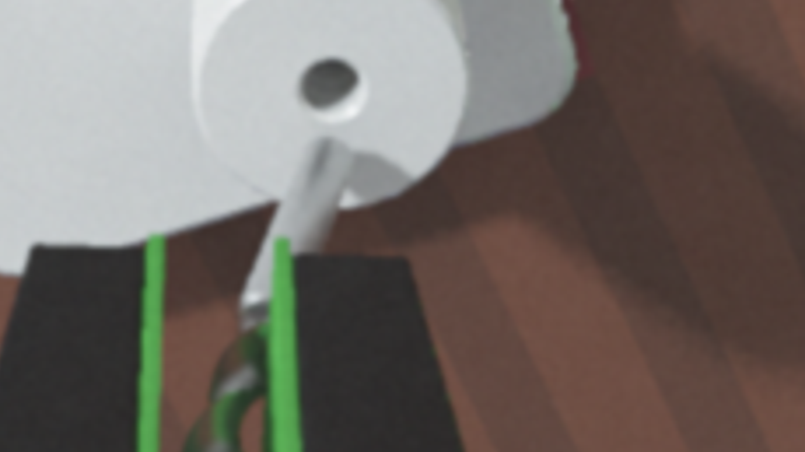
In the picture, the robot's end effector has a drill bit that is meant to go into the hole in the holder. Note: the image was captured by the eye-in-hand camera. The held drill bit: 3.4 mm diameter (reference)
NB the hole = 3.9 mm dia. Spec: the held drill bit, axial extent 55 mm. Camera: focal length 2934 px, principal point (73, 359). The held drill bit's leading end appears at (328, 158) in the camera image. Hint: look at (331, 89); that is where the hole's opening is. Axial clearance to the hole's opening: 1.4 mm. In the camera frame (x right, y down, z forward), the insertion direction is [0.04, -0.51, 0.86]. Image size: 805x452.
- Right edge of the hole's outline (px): (362, 86)
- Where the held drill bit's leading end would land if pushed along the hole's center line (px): (327, 149)
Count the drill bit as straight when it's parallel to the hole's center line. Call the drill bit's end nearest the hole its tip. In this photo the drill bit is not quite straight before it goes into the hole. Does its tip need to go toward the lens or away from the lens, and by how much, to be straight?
Toward the lens, 6°
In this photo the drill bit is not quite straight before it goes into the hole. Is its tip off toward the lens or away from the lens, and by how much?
Away from the lens, 6°
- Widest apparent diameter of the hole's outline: 61 px
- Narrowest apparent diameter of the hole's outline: 55 px
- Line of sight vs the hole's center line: 26°
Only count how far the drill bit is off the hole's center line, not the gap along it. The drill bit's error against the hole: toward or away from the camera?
Away
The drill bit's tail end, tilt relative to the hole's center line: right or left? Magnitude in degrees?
Left, 10°
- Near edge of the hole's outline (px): (329, 61)
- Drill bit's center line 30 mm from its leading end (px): (250, 360)
